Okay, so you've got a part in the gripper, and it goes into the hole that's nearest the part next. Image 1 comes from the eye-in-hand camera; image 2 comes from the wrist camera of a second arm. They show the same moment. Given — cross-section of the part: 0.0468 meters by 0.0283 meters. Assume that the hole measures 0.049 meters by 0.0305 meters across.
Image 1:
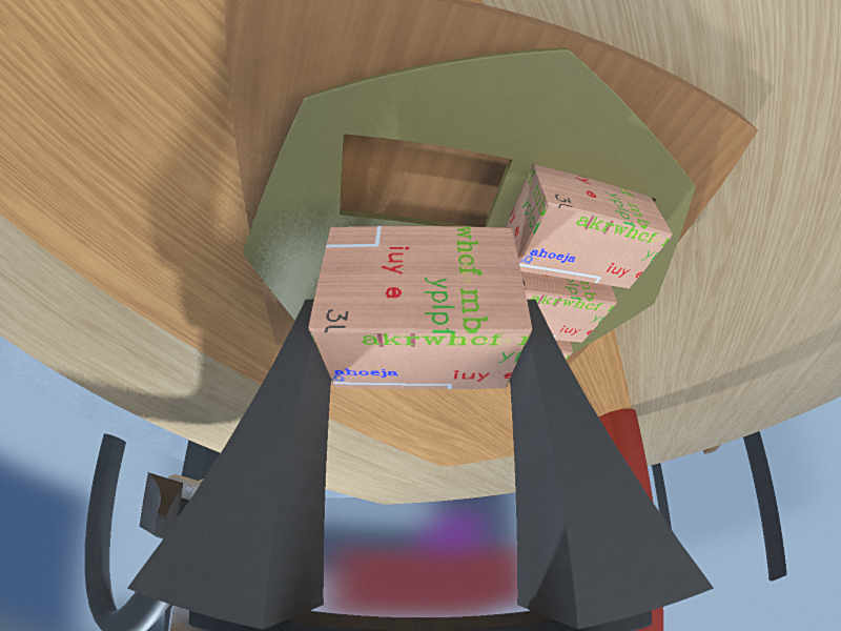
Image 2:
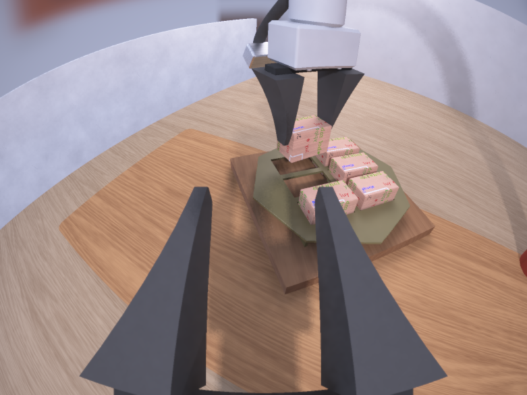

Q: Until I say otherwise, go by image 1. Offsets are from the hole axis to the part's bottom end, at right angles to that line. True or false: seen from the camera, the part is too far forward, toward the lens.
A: False
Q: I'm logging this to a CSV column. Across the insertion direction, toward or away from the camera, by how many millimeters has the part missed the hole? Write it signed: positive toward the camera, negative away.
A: -9.7
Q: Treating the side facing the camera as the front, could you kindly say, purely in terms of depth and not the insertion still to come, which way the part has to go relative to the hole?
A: Toward the front
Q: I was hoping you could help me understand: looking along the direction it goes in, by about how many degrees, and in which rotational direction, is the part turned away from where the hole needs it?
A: 10° counterclockwise
